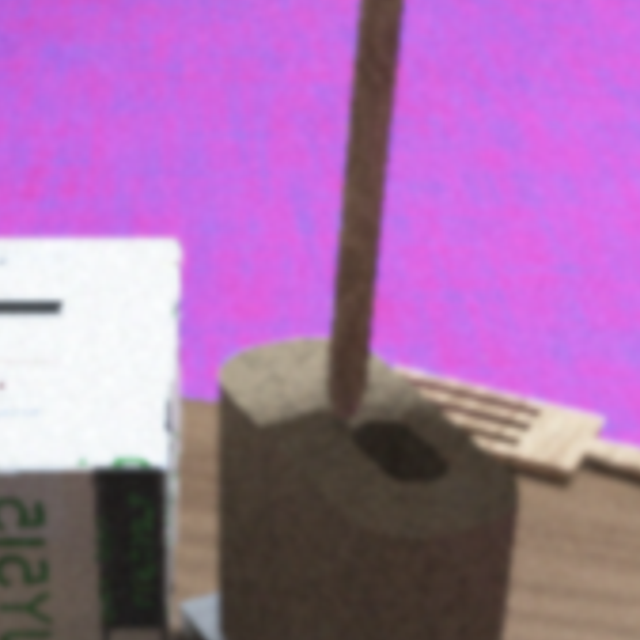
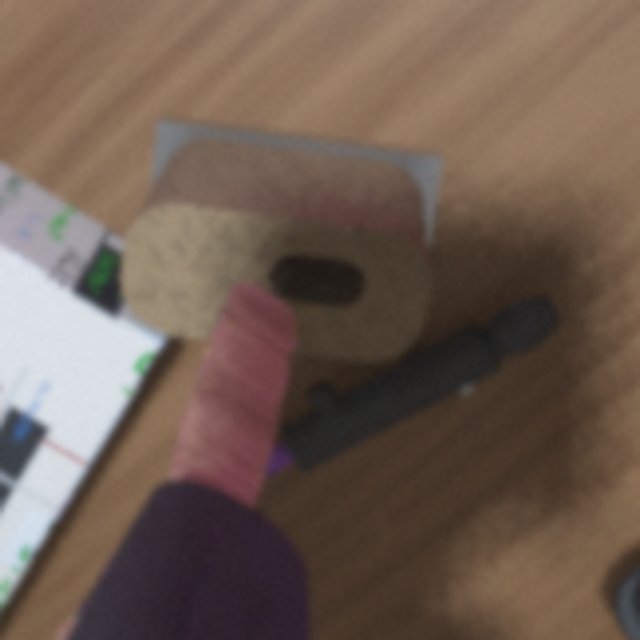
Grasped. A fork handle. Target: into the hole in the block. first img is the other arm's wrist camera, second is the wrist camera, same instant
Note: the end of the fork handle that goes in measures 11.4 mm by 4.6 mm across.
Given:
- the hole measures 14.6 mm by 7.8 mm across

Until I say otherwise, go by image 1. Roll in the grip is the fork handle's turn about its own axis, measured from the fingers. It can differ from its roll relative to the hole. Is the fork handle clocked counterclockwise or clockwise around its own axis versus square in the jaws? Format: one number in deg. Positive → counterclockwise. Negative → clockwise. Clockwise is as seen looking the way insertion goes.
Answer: -4
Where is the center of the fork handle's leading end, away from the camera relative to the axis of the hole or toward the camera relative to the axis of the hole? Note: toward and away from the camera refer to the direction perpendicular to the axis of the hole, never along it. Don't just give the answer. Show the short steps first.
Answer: Image 1: leading end at [344, 404], hole at [398, 450]
Image 2: leading end at [265, 302], hole at [317, 281]
Let g be the gap along the axis, d the offset away from image 1's camera, and s the offset to the right in image 1
s ≈ -6.5 mm
In image 1 it looks 4.9 mm out along the axis: 0.86 g + 0.51 d + 0.01 s = 4.9
In image 2 it looks -7.3 mm across the axis (right is positive): -0.87 d + 0.5 s = -7.3
Solving: g = 3.0 mm, d = 4.7 mm
So: Away
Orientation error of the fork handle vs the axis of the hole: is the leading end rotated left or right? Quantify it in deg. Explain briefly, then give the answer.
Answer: Leading end at [344, 404]
30 mm back along its center line: [366, 157]
If it were straight, that would be at [357, 160]
The difference has a component of 8.8 px right
At about 9.36 px/mm, that's 8.8 / 9.36 = 0.9 mm
Its rear end leans asin(0.9 / 30) = 2° that way, so its leading end points left
So: Left, 2°
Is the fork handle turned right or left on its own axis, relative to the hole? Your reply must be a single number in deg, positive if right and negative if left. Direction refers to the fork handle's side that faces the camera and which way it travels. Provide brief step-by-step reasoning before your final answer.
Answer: Across its leading end, its midline runs from [332, 403] to [356, 405]
Matched to the hole, that would run from [333, 406] to [355, 402]
So it's rolled about 29° left
So: -29
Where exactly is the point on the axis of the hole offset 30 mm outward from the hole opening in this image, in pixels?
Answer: [416, 206]
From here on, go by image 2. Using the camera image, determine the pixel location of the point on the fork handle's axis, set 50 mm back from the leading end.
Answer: [224, 444]
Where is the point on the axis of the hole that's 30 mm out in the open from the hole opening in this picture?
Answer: [306, 364]
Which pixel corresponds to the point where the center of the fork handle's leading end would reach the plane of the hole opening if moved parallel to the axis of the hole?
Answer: [266, 294]
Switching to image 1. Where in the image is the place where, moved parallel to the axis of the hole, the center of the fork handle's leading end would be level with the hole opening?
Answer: [343, 426]
